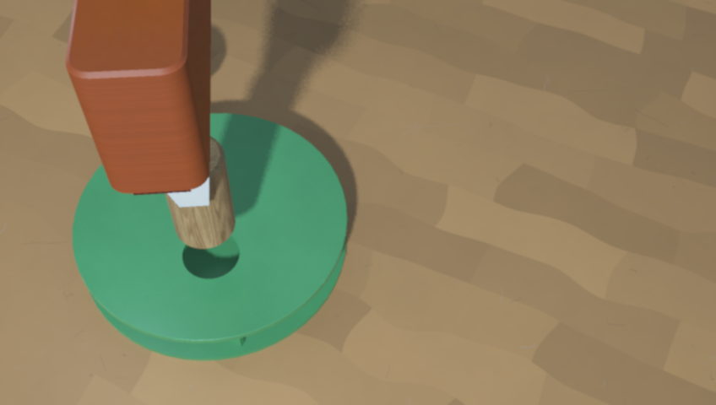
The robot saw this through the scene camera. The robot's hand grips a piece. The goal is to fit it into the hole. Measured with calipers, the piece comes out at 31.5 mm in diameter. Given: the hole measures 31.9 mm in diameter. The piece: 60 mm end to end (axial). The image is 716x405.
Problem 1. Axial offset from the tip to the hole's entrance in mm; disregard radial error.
30.5 mm
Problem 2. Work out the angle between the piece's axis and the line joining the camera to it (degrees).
34.0°
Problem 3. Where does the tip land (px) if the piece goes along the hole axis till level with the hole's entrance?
(212, 254)
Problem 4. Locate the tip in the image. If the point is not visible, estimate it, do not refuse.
(205, 225)
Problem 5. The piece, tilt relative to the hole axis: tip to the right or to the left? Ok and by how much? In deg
0.0°
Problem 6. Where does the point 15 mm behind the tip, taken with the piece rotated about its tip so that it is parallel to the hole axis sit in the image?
(202, 209)
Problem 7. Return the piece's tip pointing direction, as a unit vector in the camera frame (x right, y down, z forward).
[-0.03, 0.57, 0.82]
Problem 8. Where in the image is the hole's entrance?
(211, 254)
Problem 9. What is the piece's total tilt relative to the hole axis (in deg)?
0.0°
